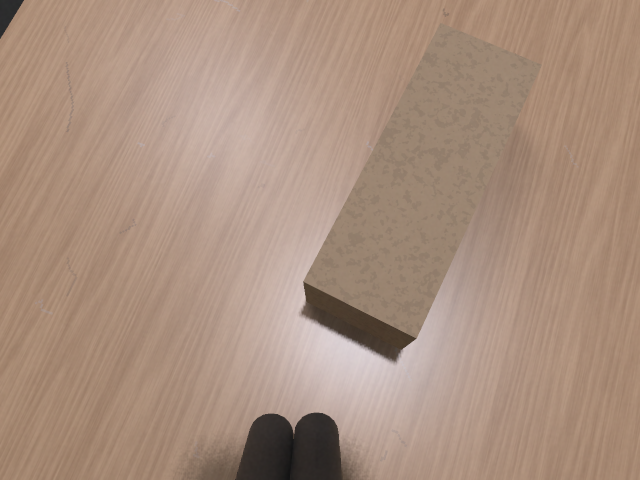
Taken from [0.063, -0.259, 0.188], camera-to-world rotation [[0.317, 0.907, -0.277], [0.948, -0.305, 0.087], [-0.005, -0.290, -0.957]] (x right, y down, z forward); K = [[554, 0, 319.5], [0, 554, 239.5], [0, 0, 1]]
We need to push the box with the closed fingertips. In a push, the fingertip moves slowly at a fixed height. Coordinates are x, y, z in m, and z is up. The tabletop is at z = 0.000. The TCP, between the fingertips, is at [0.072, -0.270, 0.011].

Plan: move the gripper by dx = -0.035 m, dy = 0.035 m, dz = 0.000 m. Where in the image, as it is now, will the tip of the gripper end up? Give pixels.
[364, 301]

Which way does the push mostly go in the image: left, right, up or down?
up

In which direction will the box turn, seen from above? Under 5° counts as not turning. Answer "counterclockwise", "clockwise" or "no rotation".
no rotation
